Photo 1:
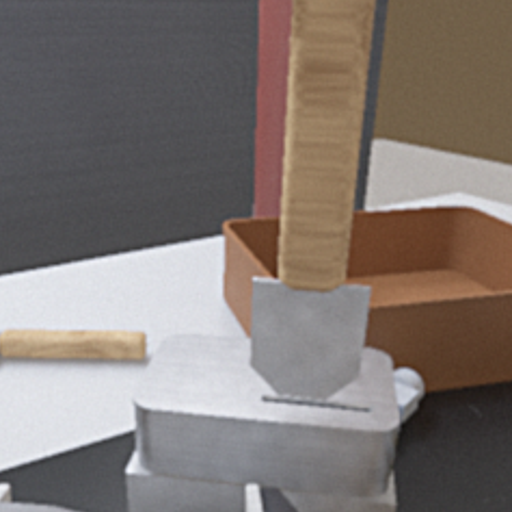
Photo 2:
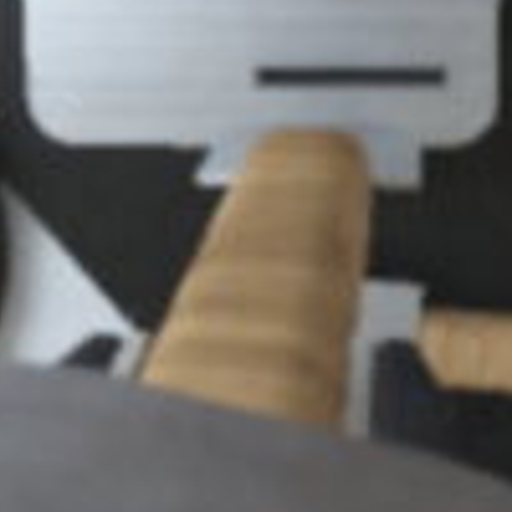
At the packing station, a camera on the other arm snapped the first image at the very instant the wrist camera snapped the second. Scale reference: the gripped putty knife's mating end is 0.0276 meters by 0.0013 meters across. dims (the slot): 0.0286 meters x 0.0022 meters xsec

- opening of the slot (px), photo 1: [315, 403]
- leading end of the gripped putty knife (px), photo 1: [301, 396]
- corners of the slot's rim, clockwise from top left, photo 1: [263, 396], [369, 406], [370, 410], [263, 400]
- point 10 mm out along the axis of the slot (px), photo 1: [318, 371]
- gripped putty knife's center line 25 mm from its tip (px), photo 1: [308, 309]
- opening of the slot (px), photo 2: [351, 77]
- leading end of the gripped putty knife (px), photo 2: [324, 122]
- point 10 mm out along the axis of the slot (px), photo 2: [348, 89]
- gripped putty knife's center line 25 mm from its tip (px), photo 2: [312, 165]
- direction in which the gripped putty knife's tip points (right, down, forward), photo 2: [0.00, -0.17, 0.99]
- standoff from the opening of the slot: 0.5 cm
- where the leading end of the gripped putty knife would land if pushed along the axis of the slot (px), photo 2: [326, 115]
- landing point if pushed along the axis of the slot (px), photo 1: [300, 413]
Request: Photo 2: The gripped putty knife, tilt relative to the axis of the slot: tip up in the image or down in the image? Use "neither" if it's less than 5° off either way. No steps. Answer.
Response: neither
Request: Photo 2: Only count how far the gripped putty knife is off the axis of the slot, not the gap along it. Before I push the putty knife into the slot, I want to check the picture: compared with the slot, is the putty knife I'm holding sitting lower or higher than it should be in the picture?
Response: lower
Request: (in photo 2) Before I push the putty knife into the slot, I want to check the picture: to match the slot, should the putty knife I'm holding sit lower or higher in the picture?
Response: higher
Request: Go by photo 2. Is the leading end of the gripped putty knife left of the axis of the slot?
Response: yes
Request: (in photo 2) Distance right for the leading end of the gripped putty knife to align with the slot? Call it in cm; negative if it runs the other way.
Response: 0.4
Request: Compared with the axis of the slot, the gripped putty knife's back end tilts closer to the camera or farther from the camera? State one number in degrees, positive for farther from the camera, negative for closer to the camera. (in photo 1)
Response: -1
